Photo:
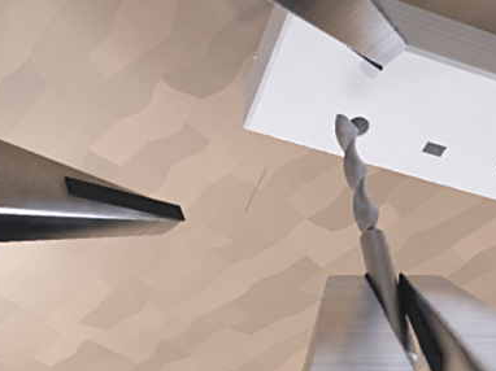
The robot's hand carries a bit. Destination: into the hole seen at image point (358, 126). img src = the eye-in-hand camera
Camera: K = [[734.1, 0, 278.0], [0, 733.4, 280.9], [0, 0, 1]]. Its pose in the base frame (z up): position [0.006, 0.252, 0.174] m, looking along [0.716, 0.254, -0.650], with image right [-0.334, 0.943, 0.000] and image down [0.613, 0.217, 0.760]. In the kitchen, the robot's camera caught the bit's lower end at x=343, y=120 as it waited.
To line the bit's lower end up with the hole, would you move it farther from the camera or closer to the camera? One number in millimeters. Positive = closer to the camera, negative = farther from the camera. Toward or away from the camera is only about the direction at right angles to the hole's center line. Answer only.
-8

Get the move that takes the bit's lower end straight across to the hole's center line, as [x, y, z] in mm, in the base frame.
[5.6, 6.6, 0.0]

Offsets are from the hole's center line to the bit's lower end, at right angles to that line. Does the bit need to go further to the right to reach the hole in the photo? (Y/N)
Y

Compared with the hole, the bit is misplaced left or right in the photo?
Left

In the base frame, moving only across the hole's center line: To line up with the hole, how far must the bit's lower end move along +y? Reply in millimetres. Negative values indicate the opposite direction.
7

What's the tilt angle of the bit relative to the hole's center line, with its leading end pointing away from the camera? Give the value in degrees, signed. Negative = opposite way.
-1

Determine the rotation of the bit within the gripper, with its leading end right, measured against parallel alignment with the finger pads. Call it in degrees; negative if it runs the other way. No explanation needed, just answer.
-5

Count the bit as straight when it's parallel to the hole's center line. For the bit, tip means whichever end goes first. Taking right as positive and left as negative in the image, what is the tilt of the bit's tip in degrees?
-5°

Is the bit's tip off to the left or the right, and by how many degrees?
The left, 5°

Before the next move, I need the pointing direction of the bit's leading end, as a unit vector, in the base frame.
[0.03, -0.09, -1.00]

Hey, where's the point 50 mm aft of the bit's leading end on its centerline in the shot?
x=385, y=290

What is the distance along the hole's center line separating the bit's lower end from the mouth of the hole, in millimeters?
8 mm

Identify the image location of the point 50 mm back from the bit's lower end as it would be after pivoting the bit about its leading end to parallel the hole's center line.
x=360, y=291

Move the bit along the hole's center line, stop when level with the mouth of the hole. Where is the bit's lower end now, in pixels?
x=342, y=100
